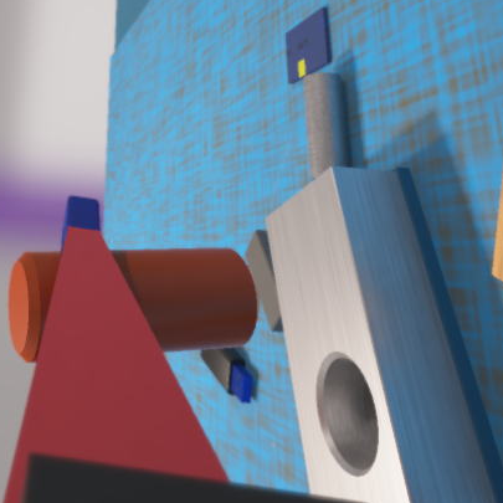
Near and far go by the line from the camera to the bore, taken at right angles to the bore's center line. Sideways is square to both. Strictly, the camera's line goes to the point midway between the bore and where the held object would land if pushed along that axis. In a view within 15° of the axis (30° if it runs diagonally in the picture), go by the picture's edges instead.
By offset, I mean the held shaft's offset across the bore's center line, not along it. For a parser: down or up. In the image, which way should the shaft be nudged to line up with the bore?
down

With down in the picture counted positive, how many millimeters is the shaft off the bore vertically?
-26.5 mm

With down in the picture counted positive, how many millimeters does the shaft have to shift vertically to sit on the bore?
26.5 mm

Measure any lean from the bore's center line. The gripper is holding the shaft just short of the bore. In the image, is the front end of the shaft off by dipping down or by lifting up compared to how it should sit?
up

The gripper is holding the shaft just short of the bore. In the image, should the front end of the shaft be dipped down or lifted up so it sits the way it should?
down

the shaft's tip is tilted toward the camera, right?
no

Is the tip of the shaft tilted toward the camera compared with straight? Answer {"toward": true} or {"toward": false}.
{"toward": false}

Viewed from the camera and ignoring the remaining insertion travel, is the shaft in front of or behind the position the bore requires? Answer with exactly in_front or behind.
in_front

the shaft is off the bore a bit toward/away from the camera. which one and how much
toward, 26.2 mm
